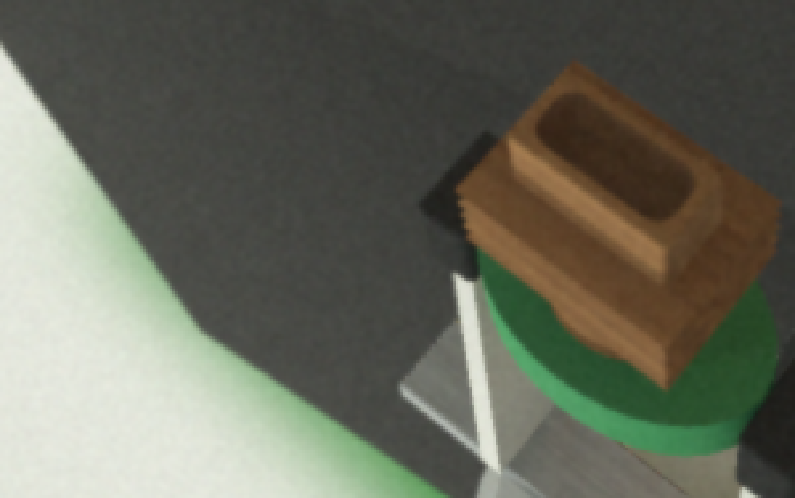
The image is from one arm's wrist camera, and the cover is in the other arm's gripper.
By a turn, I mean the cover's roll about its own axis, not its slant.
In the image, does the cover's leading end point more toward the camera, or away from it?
Toward
